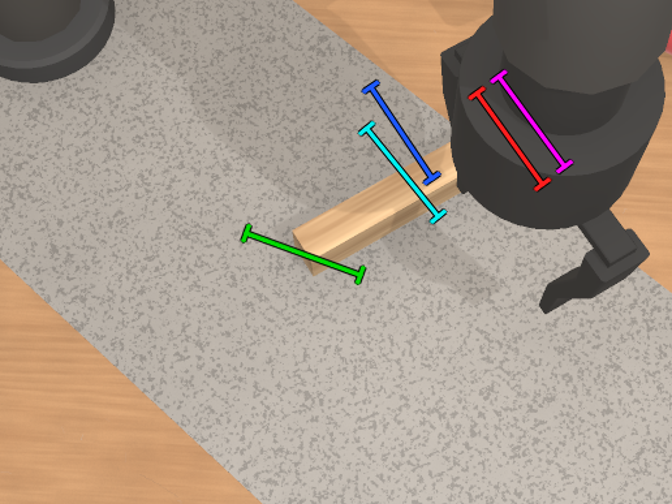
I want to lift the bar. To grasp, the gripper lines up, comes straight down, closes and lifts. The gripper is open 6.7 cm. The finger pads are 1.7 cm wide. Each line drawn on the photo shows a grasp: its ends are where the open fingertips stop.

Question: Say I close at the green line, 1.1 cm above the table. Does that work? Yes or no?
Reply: No
